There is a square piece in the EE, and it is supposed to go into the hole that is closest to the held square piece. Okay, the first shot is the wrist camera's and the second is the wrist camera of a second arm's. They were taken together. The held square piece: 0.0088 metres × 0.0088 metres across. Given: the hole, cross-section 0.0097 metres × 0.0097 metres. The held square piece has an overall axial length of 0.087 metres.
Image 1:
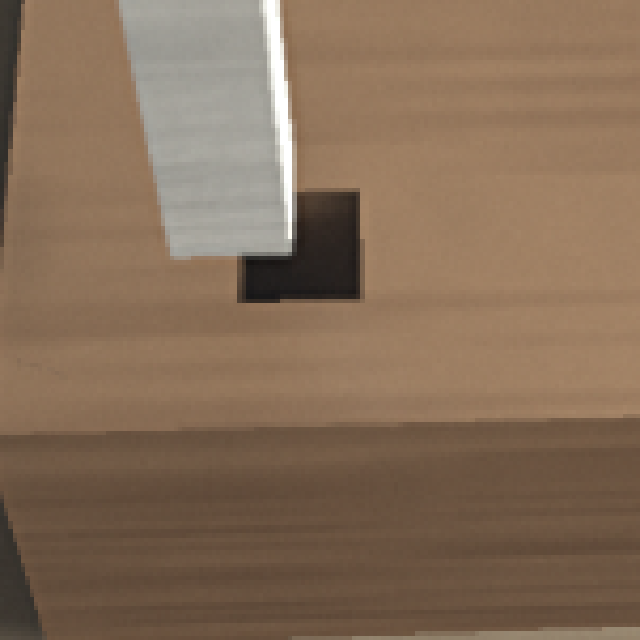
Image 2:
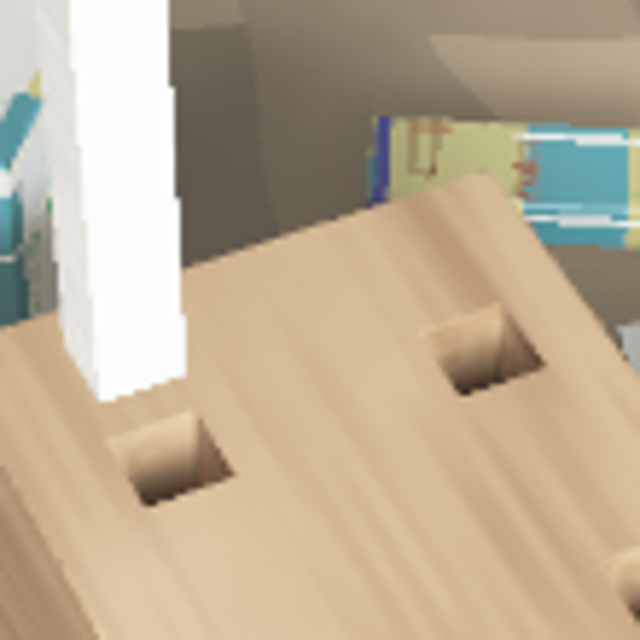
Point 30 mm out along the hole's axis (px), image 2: (164, 246)
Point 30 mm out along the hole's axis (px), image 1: (292, 22)
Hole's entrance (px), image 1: (299, 245)
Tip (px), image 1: (232, 204)
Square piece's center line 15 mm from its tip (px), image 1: (215, 91)
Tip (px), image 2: (124, 360)

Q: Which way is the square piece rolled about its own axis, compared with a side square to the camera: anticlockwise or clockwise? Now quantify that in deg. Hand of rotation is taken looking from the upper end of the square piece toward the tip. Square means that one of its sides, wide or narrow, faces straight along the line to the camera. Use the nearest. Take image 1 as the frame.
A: 8° clockwise
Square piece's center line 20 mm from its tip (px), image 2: (113, 210)
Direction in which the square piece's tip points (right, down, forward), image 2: [-0.06, 0.69, 0.72]
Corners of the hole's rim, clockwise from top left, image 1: (237, 192), (359, 189), (363, 299), (236, 302)
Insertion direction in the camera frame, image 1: [-0.03, 0.62, 0.78]

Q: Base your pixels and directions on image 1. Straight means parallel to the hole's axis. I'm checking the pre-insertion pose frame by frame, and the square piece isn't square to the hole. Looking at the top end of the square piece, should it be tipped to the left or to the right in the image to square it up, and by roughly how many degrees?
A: To the right, about 2°

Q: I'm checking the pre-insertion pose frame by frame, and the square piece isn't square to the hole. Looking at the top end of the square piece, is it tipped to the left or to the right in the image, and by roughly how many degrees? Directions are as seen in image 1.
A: To the left, about 2°
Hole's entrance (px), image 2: (170, 458)

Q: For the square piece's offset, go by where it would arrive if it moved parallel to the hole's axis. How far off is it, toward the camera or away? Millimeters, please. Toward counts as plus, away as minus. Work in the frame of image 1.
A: +2 mm
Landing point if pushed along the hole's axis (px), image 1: (238, 275)
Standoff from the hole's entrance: 1.1 cm
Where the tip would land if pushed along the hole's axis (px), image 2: (127, 434)

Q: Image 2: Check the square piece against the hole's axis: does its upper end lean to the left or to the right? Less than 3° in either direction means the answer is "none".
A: none

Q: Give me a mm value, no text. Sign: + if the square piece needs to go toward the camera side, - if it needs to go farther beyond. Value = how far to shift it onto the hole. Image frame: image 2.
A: 3

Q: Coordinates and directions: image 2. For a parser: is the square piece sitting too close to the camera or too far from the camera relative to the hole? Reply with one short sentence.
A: It is too far from the camera.
